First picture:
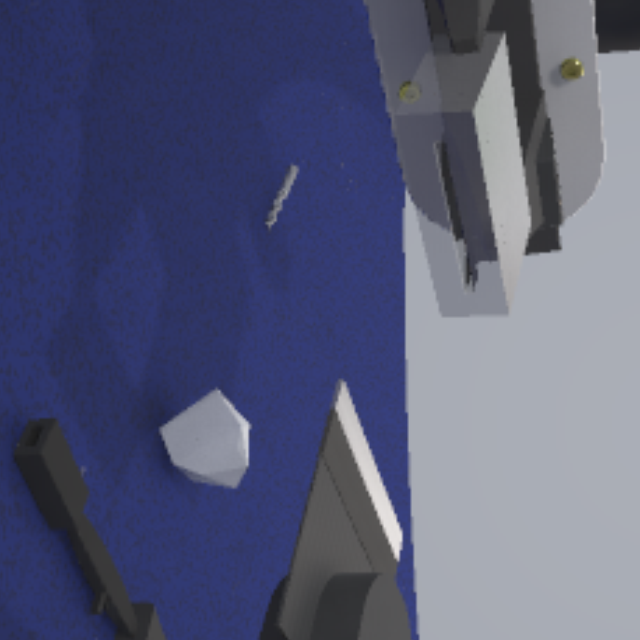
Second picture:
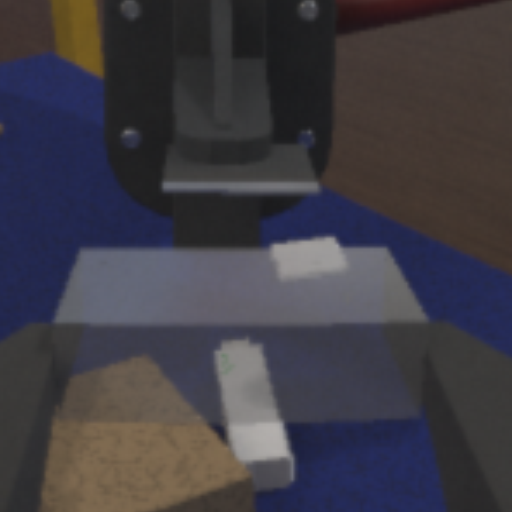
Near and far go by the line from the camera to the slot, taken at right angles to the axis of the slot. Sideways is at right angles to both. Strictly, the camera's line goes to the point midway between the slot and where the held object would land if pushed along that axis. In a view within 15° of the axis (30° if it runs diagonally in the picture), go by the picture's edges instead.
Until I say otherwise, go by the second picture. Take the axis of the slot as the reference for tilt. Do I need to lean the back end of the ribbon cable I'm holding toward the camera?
No.

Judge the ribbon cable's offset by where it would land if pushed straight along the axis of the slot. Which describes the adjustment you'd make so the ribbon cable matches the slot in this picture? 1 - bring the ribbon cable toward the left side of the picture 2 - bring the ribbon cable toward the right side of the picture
1

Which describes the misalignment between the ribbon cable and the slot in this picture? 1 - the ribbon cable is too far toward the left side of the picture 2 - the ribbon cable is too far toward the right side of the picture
2
